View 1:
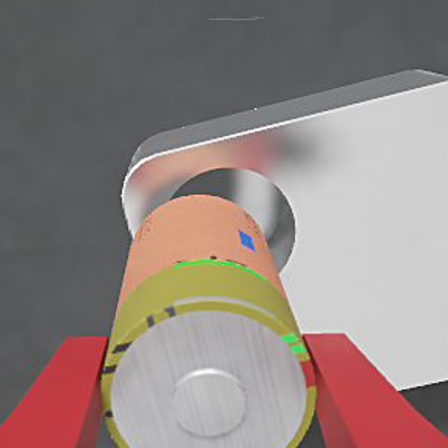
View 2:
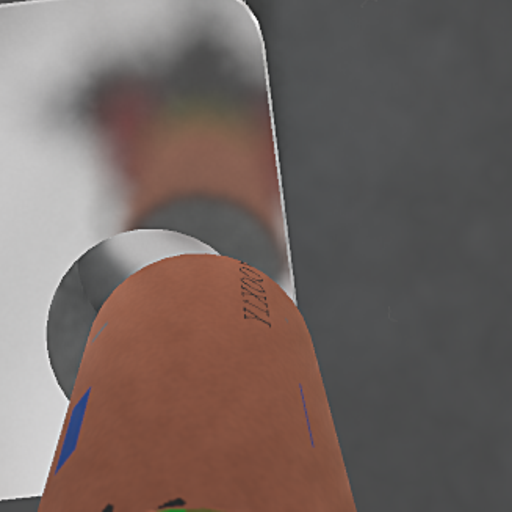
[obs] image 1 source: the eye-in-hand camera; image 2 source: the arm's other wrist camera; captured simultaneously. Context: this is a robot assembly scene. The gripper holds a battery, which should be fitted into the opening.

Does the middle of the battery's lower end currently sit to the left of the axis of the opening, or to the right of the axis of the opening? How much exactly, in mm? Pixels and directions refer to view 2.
right, 7.5 mm
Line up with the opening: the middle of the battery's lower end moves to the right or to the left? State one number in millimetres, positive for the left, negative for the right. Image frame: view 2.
7.5
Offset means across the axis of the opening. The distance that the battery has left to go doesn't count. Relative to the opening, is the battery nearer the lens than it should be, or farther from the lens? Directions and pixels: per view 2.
Nearer
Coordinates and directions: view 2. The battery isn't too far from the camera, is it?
No, it isn't.
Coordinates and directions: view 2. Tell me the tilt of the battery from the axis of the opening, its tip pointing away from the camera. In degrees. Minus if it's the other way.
0
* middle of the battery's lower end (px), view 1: (198, 262)
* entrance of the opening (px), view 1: (227, 234)
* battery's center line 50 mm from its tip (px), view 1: (205, 365)
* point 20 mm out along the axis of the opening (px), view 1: (233, 262)
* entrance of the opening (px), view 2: (152, 335)
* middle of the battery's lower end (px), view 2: (199, 367)
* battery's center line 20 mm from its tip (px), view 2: (198, 478)
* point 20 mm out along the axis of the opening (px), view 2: (139, 425)
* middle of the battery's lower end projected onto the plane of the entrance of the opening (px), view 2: (200, 321)
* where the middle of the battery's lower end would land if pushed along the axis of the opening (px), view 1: (197, 246)
